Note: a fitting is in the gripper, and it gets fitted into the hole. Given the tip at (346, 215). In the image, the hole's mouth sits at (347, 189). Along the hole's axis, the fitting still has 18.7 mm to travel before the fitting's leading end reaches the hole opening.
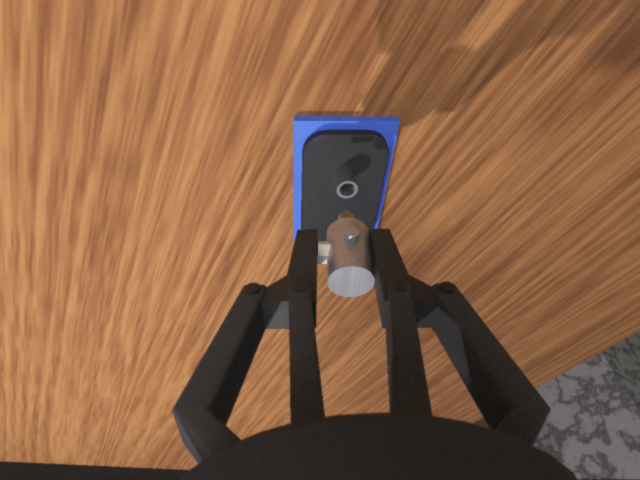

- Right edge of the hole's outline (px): (355, 188)
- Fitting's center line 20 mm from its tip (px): (348, 246)
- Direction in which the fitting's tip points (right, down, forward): [0.00, -0.69, 0.73]
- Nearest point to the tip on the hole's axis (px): (353, 214)
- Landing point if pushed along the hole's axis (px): (340, 190)
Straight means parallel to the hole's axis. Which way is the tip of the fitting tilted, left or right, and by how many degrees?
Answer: Right, 5 degrees
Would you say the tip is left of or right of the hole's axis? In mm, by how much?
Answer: 3.1 mm left
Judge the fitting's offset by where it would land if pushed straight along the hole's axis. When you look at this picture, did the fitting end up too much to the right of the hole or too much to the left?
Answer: left
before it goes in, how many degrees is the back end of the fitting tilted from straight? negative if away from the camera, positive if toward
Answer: +2°
